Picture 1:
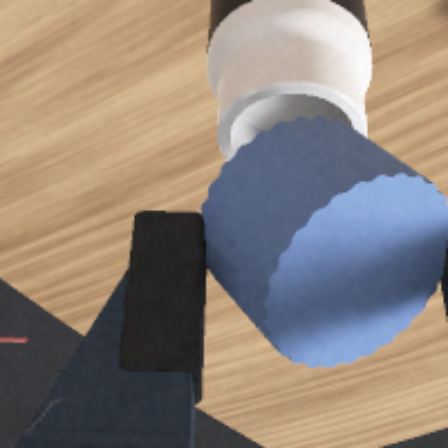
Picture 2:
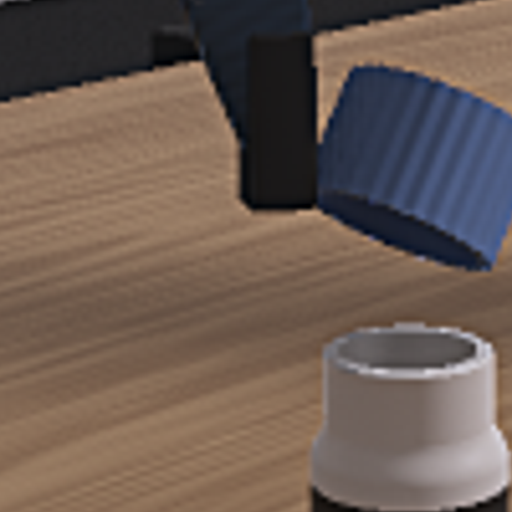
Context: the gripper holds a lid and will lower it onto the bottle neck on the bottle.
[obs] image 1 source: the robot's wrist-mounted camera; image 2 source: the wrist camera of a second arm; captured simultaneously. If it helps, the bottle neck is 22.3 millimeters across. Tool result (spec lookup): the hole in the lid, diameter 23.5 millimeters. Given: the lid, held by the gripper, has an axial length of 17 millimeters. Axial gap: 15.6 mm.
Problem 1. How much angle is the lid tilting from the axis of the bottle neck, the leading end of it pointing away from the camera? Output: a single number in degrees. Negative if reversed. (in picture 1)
18

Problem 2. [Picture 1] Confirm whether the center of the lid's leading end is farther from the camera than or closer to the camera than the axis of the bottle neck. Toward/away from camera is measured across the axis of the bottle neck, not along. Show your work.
Picture 1: leading end at (290, 209), bottle neck at (292, 138)
Picture 2: leading end at (395, 229), bottle neck at (407, 349)
Let g be the gap along the axis, d the offset away from picture 1's camera, and s the offset to the right in picture 1
s ≈ -0.5 mm
In picture 1 it looks 9.5 mm out along the axis: 0.73 g + 0.68 d = 9.5
In picture 2 it looks 15.7 mm out along the axis: 0.95 g - 0.28 d + 0.09 s = 15.7
Solving: g = 15.7 mm, d = -2.9 mm
Answer: Closer

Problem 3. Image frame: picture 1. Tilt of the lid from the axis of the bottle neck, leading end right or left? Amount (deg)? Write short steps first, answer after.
Leading end at (290, 209)
10 mm back along its center line: (331, 246)
If it were straight, that would be at (292, 271)
The difference has a component of 39.8 px right
At about 8.08 px/mm, that's 39.8 / 8.08 = 4.9 mm
Its rear end leans asin(4.9 / 10) = 29° that way, so its leading end points left
Answer: Left, 29°
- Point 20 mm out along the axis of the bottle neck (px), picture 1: (296, 248)
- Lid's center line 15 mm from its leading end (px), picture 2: (438, 125)
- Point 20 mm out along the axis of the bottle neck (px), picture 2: (405, 201)
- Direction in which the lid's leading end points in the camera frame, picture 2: [-0.39, 0.91, -0.14]
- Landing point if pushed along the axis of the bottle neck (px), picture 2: (396, 343)
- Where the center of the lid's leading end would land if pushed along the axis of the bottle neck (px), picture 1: (288, 124)

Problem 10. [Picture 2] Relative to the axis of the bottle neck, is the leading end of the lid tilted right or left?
Left

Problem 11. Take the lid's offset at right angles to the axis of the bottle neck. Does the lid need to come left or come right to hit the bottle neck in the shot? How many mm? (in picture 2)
Right, 1.4 mm

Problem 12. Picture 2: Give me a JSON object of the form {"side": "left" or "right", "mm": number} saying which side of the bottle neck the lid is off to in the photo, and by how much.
{"side": "left", "mm": 1.4}
